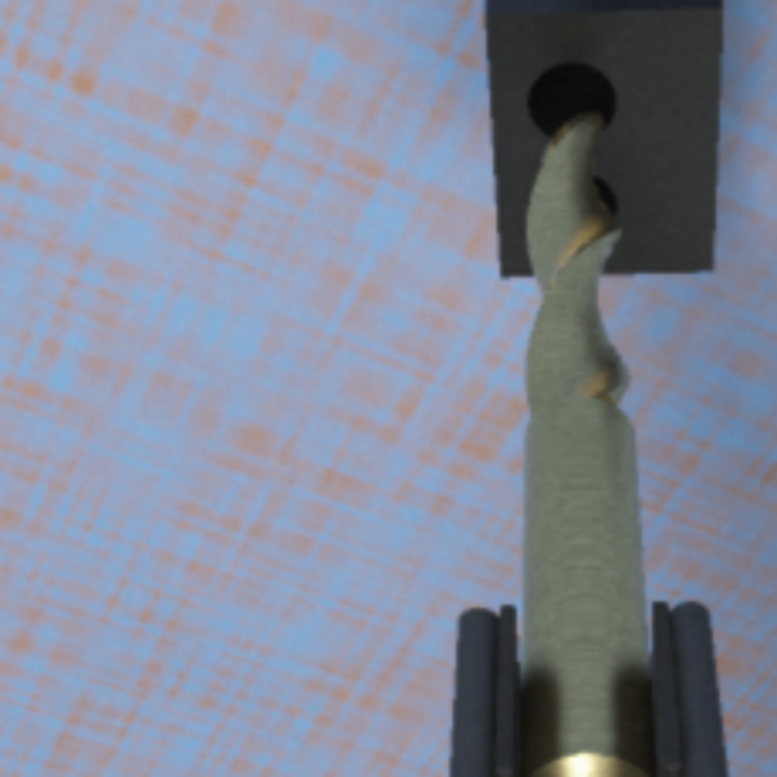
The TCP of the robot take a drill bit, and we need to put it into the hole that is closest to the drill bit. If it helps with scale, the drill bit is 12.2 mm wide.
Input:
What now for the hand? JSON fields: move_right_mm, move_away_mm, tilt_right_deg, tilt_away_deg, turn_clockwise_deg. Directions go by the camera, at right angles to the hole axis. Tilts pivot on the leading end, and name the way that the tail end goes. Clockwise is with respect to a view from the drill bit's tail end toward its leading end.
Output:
{"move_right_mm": 0.2, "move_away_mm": -0.1, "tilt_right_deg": 0, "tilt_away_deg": 0, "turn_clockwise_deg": 0}
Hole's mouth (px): [572, 103]
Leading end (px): [572, 144]
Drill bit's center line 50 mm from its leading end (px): [577, 364]
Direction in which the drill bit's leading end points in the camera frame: [-0.01, -0.63, 0.78]
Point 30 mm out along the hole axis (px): [575, 214]
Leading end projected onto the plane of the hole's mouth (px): [570, 103]
